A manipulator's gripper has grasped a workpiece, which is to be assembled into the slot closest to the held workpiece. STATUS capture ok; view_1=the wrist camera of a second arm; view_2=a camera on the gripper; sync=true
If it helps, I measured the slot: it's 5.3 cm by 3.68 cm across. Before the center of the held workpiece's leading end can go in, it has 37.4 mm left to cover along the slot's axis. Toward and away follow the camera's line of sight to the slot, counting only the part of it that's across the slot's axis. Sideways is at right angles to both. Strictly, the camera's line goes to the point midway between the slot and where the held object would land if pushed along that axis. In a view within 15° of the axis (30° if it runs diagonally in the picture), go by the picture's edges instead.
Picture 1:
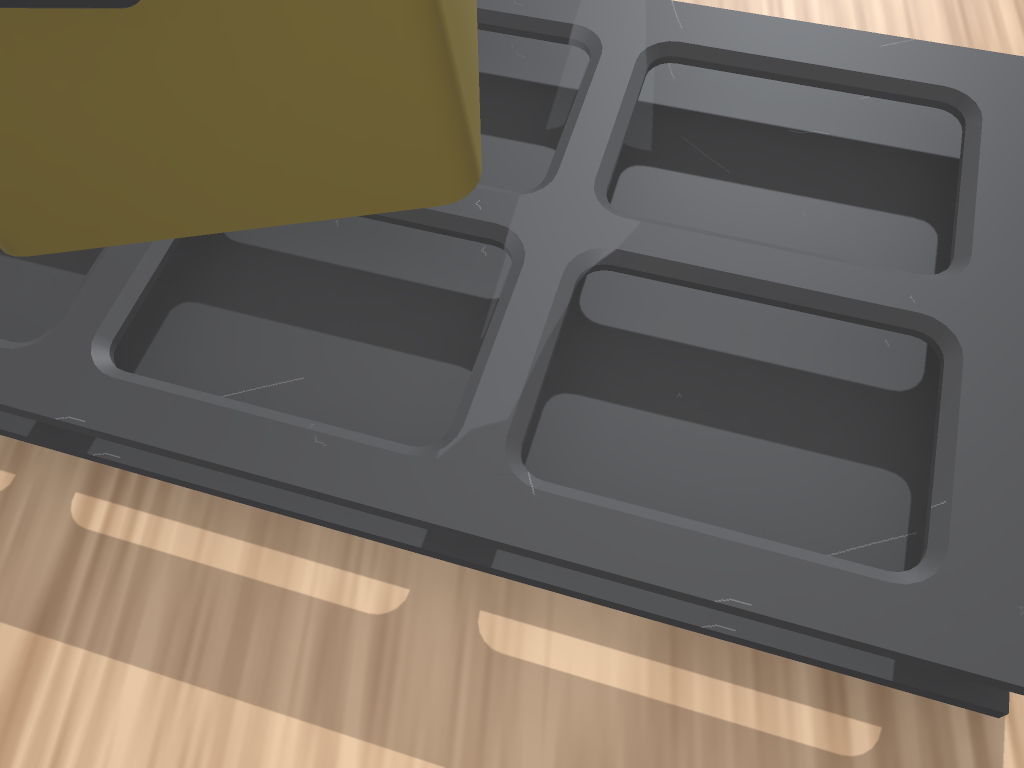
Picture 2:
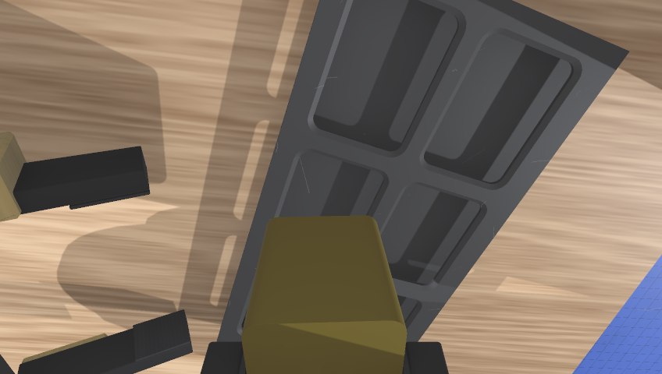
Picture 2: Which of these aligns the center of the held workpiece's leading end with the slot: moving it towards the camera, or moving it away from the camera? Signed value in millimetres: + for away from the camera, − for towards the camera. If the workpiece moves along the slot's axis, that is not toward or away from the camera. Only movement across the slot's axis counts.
-2
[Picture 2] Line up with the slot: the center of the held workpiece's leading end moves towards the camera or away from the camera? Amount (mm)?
2 mm towards
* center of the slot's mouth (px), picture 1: [312, 297]
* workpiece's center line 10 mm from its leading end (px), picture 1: [211, 33]
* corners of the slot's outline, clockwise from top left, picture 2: [302, 150], [387, 176], [342, 267], [268, 248]
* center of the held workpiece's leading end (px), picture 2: [322, 280]
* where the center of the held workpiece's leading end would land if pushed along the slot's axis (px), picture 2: [322, 218]
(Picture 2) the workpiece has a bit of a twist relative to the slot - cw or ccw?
ccw
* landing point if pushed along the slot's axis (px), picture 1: [324, 300]
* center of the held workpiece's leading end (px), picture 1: [248, 107]
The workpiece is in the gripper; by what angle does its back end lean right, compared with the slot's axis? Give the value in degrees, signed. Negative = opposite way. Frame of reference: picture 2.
1
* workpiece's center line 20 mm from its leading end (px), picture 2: [323, 323]
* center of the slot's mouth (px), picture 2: [324, 214]
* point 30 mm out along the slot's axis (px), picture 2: [324, 261]
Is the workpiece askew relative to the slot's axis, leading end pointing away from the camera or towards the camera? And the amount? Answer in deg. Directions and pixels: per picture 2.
5 degrees away
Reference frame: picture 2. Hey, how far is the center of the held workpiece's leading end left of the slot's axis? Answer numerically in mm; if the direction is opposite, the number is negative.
1
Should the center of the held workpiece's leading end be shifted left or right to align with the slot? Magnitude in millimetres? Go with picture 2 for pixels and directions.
1 mm right
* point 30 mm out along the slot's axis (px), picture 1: [252, 151]
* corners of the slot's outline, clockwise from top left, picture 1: [207, 172], [519, 239], [439, 449], [93, 358]
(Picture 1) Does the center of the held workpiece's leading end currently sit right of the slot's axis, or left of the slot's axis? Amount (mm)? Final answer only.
1 mm right
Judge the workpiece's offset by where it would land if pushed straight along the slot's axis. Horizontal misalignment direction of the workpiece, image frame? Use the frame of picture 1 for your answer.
right
